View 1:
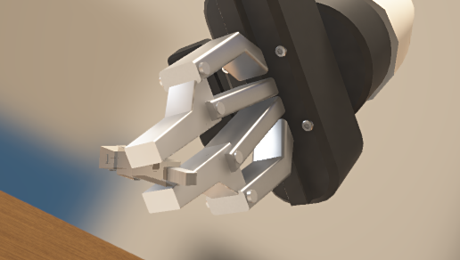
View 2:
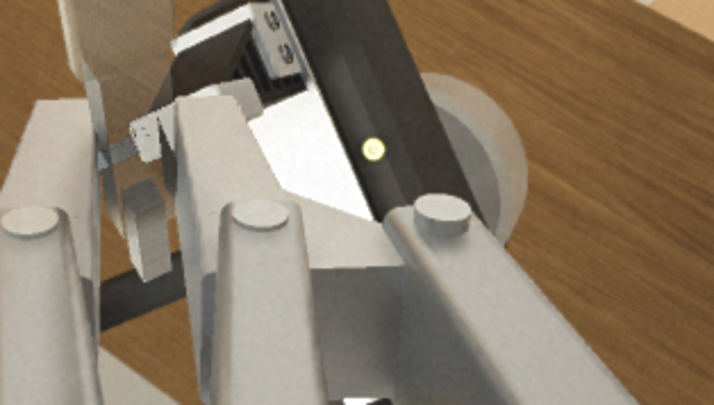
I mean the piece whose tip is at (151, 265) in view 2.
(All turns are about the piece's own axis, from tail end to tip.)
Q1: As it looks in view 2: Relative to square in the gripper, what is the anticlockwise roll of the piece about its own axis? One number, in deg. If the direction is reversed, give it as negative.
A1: 24
